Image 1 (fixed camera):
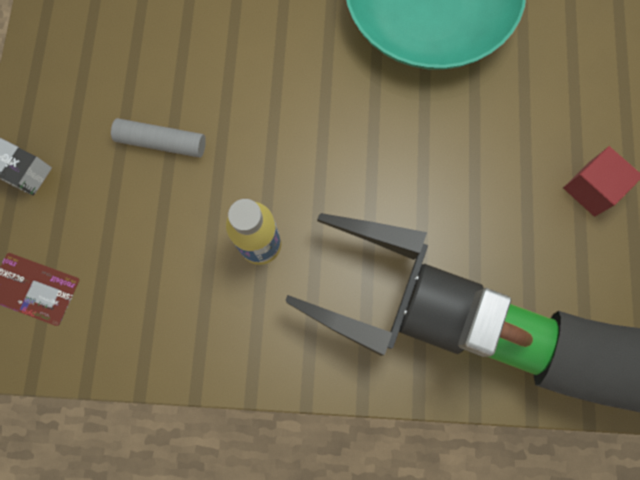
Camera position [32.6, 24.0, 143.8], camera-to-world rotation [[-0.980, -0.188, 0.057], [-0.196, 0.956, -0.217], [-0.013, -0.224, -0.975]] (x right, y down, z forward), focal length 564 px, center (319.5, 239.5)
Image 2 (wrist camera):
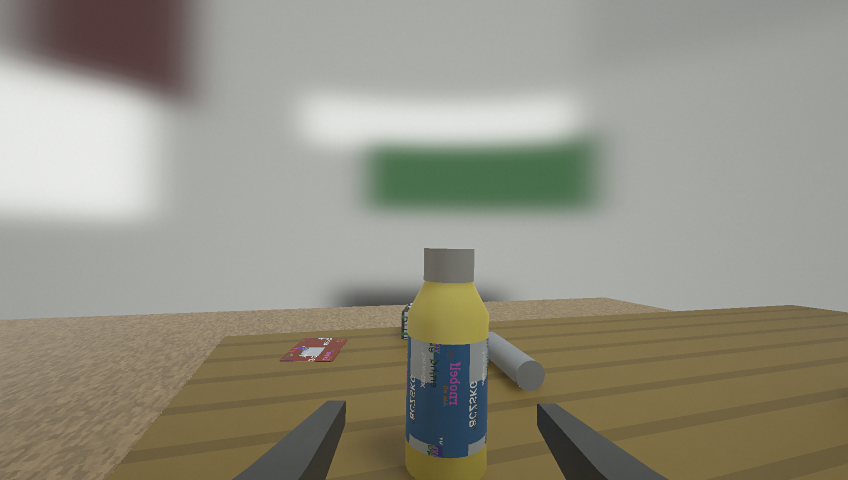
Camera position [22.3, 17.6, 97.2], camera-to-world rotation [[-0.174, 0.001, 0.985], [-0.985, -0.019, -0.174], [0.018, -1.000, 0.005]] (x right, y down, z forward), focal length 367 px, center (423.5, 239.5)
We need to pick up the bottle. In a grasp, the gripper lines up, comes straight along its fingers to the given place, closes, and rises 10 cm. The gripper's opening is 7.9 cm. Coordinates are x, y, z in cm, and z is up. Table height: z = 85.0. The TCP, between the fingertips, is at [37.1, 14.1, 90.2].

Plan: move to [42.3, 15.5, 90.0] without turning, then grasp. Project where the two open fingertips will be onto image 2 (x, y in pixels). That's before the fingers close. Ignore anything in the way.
[322, 372] and [466, 374]

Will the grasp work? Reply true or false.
false

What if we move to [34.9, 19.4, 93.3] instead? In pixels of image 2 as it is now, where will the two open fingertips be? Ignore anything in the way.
[178, 355] and [419, 359]

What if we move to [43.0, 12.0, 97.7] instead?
[387, 232] and [522, 234]

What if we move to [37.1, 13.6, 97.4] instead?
[361, 236] and [550, 239]

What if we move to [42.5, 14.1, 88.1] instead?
[348, 403] and [490, 405]
